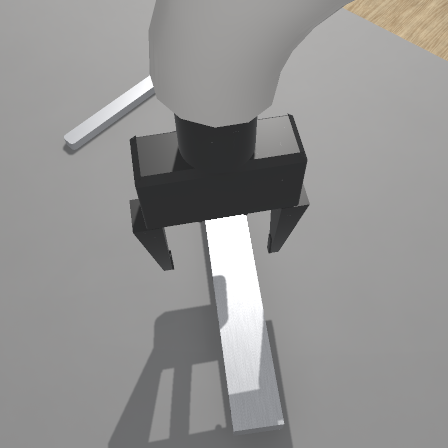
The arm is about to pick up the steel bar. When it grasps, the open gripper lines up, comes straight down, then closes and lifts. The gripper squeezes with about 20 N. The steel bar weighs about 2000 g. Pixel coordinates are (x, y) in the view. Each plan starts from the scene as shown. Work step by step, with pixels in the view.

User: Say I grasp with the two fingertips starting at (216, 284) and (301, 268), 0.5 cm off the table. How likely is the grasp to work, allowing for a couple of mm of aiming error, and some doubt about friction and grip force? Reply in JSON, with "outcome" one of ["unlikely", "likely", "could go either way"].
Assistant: Way in: a finger hits the steel bar at (214, 274).
Answer: {"outcome": "unlikely"}

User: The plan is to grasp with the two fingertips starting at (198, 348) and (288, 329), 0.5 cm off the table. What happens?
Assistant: Way in: clear.
The fingers overlap it by 1.7 cm from their tips.
Width at the pads: 4.2 cm
Once gripped, the pads press on it about 5° from head-on.
Weight: about 2000 g
Center of mass: (234, 280), 5.8 cm horizontally from the middle of where it's gripped
That's more twist than the pads can resist.
Answer: It swings in the fingers, since they grip too far from its center of mass.
